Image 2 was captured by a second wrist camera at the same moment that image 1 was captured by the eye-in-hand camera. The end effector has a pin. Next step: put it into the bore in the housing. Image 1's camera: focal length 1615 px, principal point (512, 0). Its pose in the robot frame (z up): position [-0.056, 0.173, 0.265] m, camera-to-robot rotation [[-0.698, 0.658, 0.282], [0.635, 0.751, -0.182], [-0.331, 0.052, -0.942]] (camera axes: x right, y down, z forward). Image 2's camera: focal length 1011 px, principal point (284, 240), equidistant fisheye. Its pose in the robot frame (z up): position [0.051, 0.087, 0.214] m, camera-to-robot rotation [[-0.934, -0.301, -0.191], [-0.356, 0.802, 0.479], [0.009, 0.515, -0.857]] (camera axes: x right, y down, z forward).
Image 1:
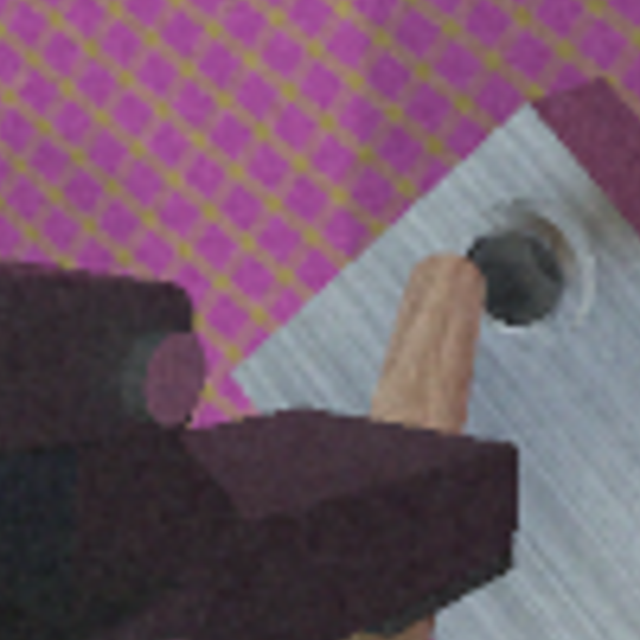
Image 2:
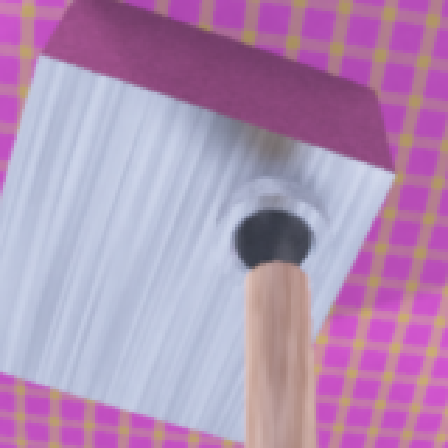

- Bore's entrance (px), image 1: (512, 280)
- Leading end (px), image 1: (445, 289)
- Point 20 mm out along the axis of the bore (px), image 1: (452, 319)
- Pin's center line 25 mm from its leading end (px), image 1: (425, 381)
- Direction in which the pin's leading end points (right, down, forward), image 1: [0.04, -0.18, 0.98]
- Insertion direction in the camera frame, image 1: [0.33, -0.05, 0.94]
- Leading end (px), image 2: (277, 282)
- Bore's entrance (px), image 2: (272, 246)
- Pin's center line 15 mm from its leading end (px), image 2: (279, 373)
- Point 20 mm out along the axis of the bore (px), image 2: (272, 322)
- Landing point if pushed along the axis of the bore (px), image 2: (276, 227)
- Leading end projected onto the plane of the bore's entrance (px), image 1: (491, 262)

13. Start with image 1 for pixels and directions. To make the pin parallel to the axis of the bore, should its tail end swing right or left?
Left

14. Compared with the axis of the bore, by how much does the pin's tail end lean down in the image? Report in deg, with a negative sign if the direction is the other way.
+7

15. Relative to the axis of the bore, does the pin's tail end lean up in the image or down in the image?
Down

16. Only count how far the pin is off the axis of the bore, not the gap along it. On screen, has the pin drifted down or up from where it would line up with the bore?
Up

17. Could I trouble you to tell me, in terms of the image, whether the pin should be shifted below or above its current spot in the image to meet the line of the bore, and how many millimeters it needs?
Below, 2.1 mm

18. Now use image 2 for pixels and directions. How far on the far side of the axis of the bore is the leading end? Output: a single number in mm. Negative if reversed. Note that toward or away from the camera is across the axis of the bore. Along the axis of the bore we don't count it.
-3.4

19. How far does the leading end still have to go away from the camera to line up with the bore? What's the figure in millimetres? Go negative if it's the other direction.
+3.4

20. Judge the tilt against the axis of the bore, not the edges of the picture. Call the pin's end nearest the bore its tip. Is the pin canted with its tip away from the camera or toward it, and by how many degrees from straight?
Tip toward the camera, 19°

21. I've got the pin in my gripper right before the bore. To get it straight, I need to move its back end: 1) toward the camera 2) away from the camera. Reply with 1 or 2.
1
